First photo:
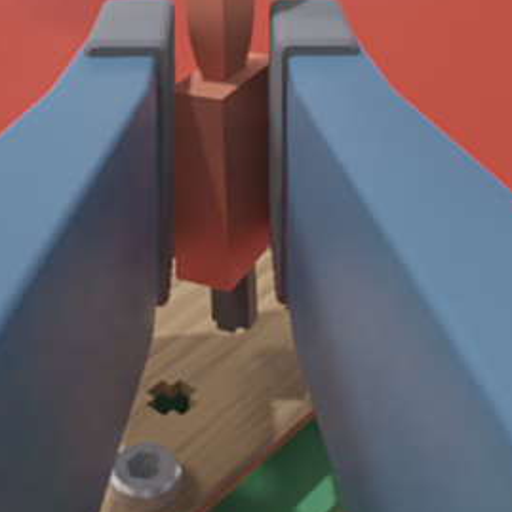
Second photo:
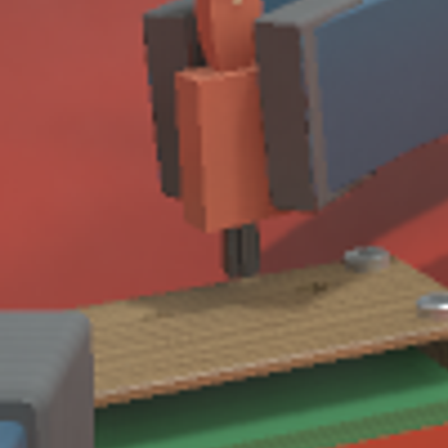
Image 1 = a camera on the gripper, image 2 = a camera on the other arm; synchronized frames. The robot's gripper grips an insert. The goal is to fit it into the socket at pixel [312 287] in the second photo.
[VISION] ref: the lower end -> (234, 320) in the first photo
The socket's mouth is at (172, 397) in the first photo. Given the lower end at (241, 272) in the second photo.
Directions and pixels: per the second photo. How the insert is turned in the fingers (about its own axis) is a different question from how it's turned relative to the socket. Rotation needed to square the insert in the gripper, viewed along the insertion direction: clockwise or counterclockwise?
Counterclockwise
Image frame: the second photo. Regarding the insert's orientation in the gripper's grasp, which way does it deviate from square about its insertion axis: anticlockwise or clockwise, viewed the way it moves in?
Clockwise
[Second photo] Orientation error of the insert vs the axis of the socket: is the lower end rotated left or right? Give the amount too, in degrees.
Left, 3°
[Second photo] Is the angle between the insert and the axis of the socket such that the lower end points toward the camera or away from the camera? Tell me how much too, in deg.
Away, 5°
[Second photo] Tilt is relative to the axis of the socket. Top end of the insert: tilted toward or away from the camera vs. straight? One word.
toward
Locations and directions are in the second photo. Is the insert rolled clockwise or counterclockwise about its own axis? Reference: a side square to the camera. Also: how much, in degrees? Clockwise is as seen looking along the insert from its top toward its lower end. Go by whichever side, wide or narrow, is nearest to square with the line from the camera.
Can't tell exactly from this view: somewhere between 4° clockwise and 57° counterclockwise. I'd look again from closer, or from another side.
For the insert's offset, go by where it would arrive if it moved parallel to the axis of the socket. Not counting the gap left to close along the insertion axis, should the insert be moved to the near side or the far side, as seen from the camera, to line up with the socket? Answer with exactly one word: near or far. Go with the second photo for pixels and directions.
far
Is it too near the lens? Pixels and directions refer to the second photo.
Yes
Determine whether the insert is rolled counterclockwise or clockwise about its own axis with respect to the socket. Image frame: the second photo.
Counterclockwise
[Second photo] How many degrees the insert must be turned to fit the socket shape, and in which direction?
13° clockwise
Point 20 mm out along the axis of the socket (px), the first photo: (180, 225)
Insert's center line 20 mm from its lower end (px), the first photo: (227, 151)
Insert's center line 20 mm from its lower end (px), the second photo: (234, 132)
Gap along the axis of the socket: 4 mm
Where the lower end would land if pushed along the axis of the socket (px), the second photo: (244, 300)
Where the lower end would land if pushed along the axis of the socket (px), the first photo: (233, 352)
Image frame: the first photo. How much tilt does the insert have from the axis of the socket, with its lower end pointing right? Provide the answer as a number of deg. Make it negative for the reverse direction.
5
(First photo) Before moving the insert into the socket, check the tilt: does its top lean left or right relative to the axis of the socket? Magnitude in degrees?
Left, 5°
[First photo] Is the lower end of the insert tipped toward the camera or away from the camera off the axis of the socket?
Toward
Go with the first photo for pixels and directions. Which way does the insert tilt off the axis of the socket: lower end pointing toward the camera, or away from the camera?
Toward
